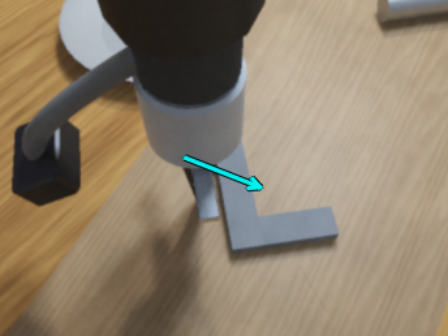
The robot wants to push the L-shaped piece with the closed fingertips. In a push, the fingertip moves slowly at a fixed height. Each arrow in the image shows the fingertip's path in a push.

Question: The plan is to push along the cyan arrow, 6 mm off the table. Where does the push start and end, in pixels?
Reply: From (185, 157) to (260, 187)

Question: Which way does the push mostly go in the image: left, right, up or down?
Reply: right

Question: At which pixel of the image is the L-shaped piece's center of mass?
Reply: (259, 206)

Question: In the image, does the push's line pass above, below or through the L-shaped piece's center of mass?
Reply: Above it

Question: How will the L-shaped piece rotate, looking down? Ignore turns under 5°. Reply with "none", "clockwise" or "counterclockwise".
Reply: clockwise
